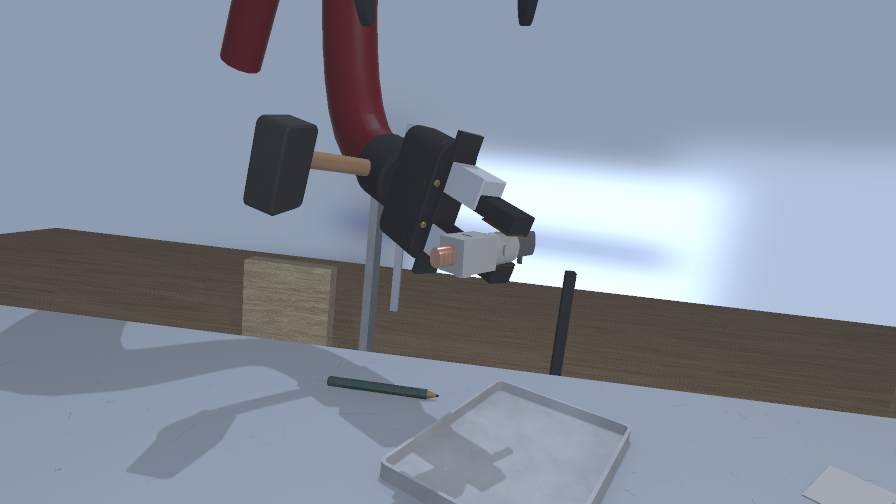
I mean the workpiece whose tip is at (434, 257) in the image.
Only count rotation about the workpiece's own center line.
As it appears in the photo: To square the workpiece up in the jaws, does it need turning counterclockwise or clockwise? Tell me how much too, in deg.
17.3° clockwise
